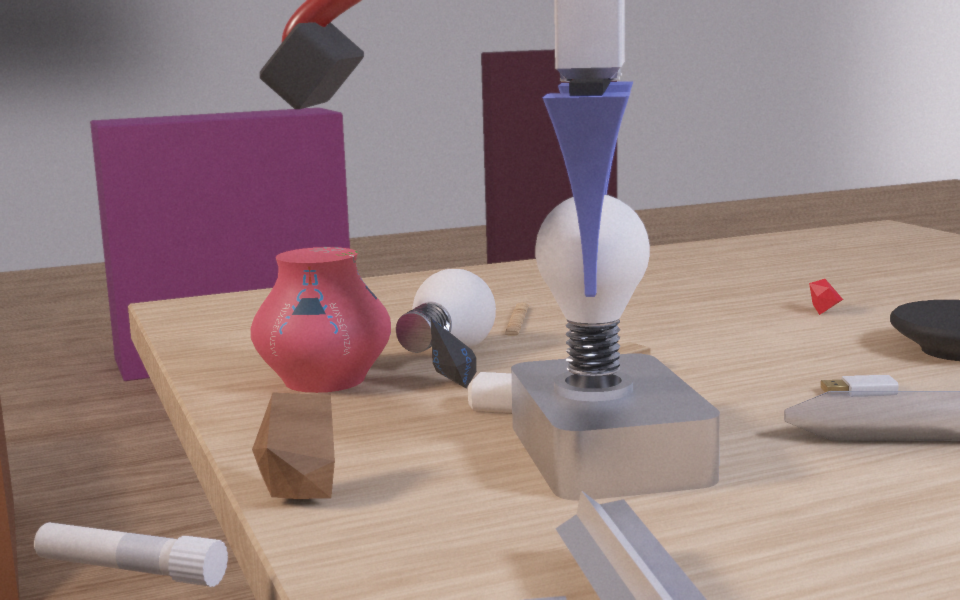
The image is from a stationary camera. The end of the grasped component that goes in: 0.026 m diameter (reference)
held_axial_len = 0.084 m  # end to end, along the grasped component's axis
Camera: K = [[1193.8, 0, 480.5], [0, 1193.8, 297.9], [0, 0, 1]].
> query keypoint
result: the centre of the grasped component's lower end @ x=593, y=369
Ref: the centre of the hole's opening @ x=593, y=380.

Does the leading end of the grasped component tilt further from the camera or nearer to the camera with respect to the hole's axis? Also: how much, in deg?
0°
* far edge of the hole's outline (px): x=593, y=371
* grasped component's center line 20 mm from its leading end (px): x=592, y=328
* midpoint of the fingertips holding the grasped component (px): x=593, y=281
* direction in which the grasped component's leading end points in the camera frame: [0.03, 0.97, 0.23]
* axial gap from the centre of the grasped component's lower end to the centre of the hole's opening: 5.3 mm
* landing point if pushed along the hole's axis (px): x=593, y=380
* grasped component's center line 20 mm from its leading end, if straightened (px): x=592, y=328
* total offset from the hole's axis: 0.0 mm
